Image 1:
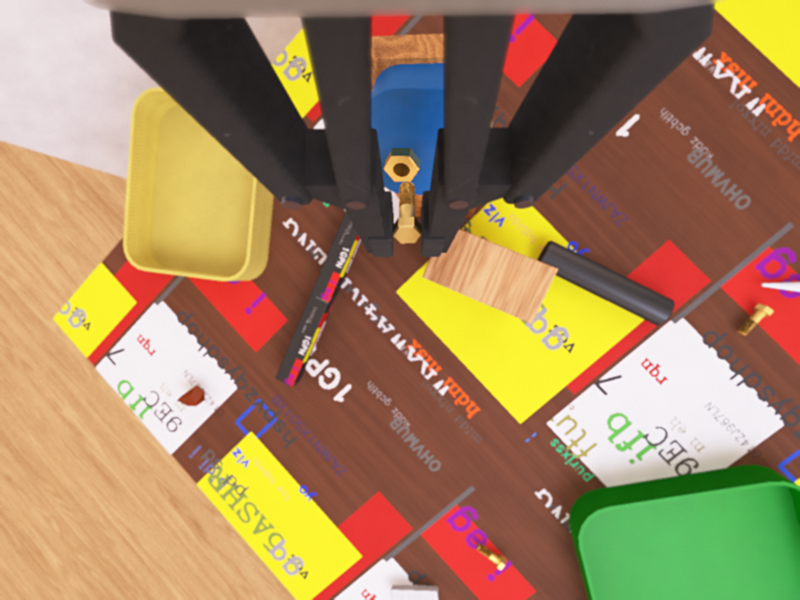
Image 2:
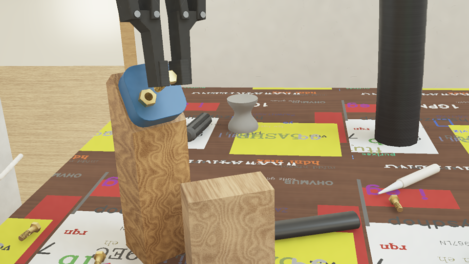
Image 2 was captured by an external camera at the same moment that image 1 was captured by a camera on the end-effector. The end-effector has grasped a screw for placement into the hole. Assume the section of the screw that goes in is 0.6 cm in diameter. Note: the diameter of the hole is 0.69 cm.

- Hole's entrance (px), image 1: x=401, y=170
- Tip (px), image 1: x=407, y=187
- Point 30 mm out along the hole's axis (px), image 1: x=391, y=226
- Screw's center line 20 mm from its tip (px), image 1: x=407, y=227
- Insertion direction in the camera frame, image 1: [0.12, -0.85, 0.51]
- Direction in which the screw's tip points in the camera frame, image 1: [0.01, -0.86, 0.51]
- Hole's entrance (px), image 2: x=148, y=96
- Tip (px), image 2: x=157, y=89
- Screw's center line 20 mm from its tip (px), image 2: x=169, y=78
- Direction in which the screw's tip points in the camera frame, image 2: [-0.54, 0.33, 0.77]
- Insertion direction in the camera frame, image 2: [-0.45, 0.32, 0.83]
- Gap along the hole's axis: 11 mm
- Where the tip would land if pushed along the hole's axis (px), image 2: x=152, y=94
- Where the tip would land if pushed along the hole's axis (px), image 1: x=410, y=168

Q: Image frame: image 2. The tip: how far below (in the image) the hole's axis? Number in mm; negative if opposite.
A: -2

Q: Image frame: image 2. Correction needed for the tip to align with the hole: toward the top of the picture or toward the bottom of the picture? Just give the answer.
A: Down

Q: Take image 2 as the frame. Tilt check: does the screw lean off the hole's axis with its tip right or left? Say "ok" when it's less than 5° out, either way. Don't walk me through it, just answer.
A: Left

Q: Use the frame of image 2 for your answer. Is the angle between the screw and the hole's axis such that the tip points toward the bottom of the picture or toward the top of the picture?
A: Down

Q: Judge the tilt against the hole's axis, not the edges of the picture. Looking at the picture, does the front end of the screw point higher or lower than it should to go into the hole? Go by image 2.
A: lower
